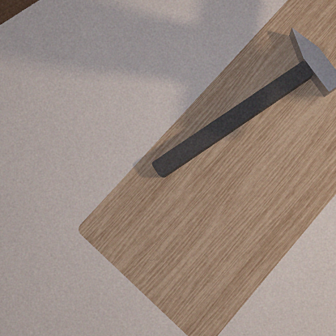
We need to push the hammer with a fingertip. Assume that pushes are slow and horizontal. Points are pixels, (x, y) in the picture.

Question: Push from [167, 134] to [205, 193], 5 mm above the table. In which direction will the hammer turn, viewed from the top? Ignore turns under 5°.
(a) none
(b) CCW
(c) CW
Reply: b

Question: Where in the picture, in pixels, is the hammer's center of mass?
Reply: [305, 73]

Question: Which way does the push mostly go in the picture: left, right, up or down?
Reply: down
